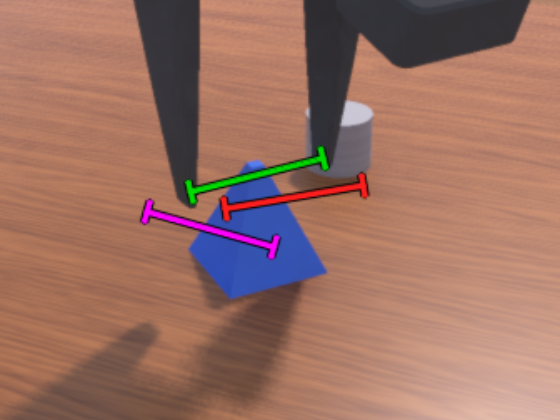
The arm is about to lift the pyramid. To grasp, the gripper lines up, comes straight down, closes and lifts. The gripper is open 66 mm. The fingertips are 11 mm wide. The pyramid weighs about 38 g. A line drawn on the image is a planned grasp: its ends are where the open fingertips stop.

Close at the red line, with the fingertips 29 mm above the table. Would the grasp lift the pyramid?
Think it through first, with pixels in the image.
Open fingertips: (225, 208) and (363, 185)
Way in: clear.
The fingers overlap it by 20 mm from their tips.
Width at the pads: 22 mm
Once gripped, the pads press on it about 25° from head-on.
Weight: about 38 g
Center of mass: (256, 234), 1 mm horizontally from the middle of where it's gripped
The pads can hold that.
Answer: Yes
